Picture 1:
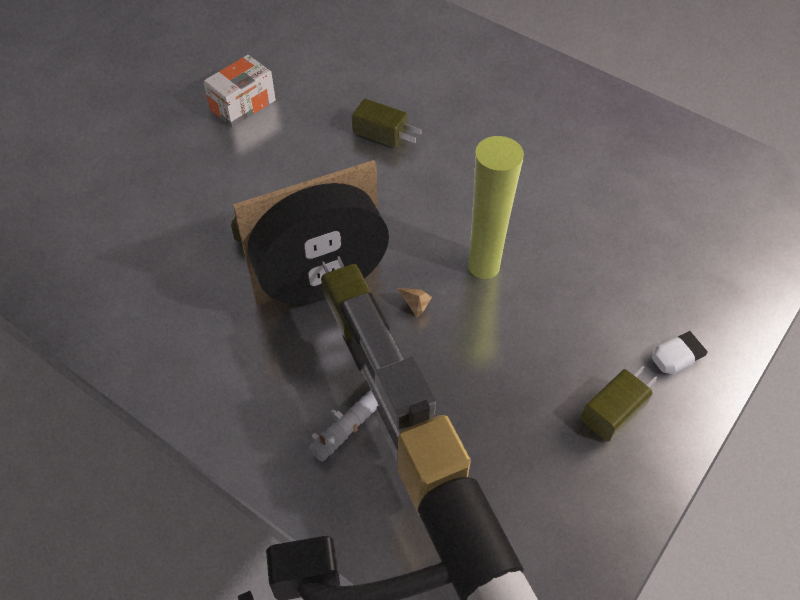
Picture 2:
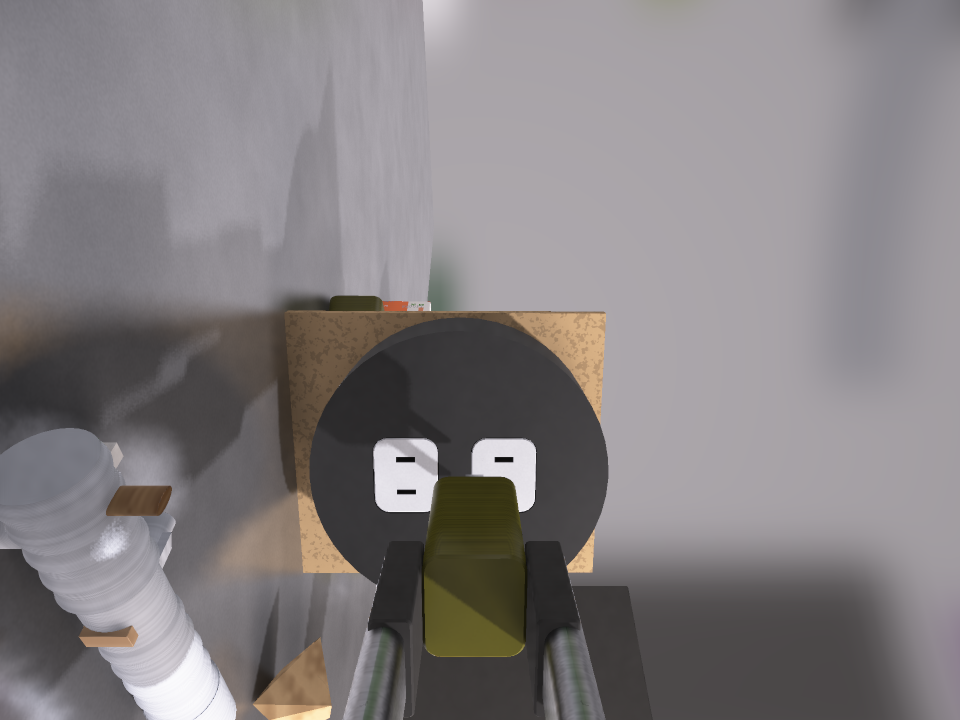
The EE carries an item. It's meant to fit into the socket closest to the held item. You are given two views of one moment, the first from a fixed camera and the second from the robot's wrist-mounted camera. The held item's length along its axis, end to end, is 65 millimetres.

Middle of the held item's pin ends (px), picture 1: (330, 261)
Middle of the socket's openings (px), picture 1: (322, 245)
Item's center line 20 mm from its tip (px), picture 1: (340, 280)
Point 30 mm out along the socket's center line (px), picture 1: (337, 273)
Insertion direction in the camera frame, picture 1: [-0.41, -0.75, 0.52]
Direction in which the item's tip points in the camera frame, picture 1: [-0.41, -0.75, 0.52]
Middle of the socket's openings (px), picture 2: (503, 476)
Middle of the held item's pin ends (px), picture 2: (474, 492)
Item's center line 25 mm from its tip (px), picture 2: (474, 528)
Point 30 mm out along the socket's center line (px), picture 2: (507, 515)
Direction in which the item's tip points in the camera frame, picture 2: [-0.01, -0.24, 0.97]
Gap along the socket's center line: 8.9 mm
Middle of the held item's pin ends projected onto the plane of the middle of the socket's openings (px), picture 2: (474, 481)
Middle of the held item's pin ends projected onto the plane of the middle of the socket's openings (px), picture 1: (326, 253)
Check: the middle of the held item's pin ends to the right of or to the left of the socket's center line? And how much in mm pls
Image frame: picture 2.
10.8 mm left
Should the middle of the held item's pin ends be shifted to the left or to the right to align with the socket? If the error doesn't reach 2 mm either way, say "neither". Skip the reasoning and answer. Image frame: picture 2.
Right
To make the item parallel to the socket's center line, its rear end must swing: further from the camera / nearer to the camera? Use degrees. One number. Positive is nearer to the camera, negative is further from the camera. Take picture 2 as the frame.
-0.1
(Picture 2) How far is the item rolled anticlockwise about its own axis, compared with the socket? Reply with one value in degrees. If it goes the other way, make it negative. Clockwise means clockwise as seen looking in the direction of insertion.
0.0
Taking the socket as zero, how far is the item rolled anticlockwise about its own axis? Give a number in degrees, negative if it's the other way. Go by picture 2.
0.0
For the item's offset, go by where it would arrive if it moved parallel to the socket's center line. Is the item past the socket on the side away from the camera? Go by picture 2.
Yes
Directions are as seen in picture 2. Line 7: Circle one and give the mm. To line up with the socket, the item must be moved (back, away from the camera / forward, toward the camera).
Forward, toward the camera, 1.7 mm
